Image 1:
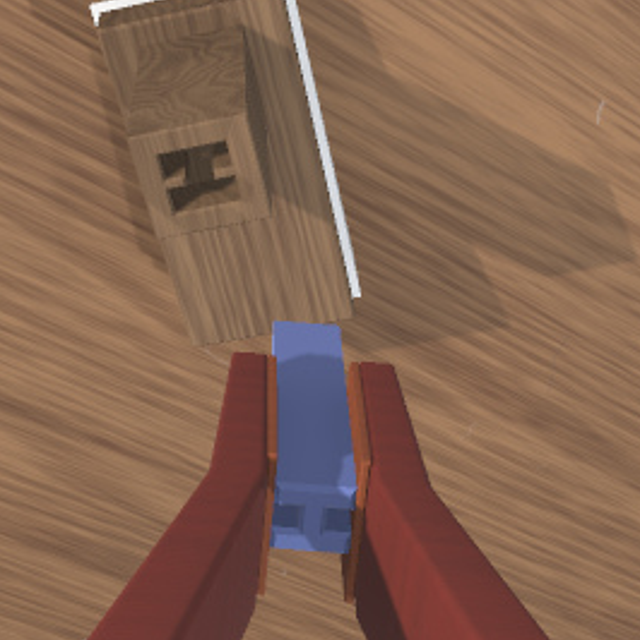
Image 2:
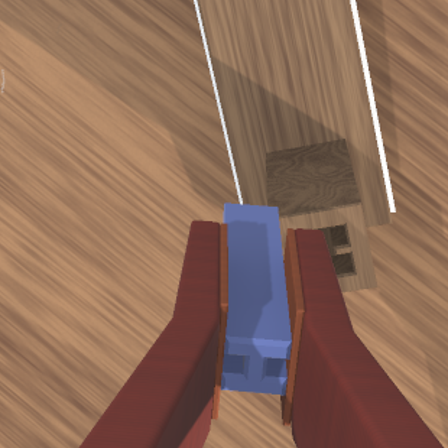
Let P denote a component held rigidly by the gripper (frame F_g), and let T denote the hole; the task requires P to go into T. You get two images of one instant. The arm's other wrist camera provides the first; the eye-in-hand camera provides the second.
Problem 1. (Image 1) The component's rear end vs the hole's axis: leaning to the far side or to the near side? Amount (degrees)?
near side, 6°
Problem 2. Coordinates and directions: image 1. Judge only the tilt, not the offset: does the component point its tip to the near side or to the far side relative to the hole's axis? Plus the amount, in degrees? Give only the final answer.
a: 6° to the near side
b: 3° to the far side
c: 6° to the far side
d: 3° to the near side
c
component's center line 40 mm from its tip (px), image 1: (312, 516)
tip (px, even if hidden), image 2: (248, 226)
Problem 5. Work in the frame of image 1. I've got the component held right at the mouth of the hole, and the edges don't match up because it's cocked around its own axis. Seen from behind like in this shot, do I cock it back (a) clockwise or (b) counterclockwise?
b
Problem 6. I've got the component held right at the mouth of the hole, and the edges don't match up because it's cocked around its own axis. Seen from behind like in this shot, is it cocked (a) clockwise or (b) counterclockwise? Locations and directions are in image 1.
a
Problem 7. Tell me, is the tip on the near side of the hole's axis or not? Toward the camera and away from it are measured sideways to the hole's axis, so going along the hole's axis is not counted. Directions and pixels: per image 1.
no
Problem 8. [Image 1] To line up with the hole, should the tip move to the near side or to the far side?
near side
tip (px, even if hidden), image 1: (303, 349)
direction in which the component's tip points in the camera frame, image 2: [0.06, -0.35, 0.94]
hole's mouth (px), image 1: (200, 179)
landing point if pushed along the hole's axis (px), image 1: (295, 264)
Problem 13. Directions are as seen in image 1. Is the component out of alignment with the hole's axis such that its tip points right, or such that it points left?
right
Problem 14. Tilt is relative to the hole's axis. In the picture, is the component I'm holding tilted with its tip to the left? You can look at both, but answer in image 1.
No
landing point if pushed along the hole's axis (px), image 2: (249, 177)
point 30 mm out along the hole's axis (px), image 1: (196, 279)
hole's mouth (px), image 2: (323, 253)
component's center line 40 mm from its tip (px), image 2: (255, 364)
